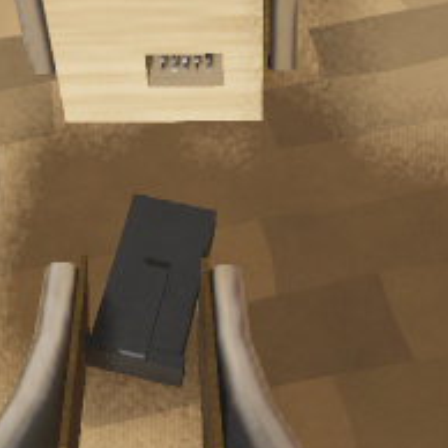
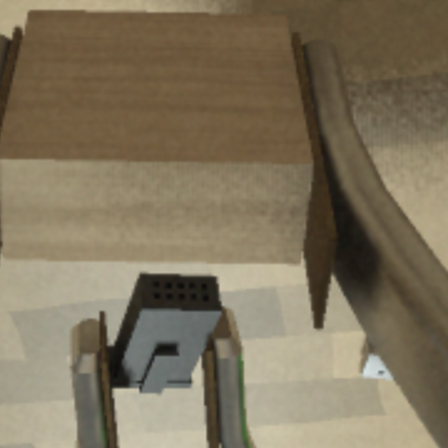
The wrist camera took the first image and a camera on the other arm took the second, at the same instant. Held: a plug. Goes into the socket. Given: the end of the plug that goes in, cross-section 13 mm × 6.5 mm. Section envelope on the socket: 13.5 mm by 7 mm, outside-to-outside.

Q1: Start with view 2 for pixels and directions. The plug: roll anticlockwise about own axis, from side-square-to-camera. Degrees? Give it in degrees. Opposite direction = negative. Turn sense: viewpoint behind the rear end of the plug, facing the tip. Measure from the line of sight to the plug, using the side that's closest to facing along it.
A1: -25

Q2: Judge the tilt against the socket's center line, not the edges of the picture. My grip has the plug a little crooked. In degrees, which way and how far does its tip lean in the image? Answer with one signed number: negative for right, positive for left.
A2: -11°

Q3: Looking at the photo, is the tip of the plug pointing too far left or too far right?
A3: It's pointing too far right.

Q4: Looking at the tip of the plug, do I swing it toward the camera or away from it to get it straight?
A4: Away

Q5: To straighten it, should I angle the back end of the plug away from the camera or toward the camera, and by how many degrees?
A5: Toward the camera, 11 degrees

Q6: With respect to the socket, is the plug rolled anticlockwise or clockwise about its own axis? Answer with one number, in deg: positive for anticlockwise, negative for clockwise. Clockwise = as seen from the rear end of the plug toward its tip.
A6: -6

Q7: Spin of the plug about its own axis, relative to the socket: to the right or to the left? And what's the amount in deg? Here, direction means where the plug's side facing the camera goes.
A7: right, 6 degrees

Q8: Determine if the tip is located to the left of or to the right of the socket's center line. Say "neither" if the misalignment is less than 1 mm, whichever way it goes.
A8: neither

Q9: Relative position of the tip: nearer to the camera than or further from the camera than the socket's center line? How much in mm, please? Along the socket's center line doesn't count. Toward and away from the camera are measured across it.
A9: further, 3.3 mm

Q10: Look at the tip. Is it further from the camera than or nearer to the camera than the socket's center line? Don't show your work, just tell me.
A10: further
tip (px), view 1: (175, 212)
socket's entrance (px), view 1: (184, 70)
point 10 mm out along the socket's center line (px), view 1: (181, 107)
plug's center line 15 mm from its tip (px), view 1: (151, 296)
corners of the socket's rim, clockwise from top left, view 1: (144, 54), (222, 53), (223, 86), (148, 87)
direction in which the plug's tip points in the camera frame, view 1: [0.24, -0.85, 0.47]
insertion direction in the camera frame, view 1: [0.07, -0.74, 0.66]
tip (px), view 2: (181, 291)
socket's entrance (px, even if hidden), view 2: (187, 152)
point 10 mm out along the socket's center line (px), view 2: (185, 206)
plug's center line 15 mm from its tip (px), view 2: (161, 337)
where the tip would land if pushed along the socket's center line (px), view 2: (187, 137)
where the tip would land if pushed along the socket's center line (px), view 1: (185, 85)

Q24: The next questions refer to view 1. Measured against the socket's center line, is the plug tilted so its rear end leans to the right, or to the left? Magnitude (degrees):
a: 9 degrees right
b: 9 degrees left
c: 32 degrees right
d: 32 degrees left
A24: b
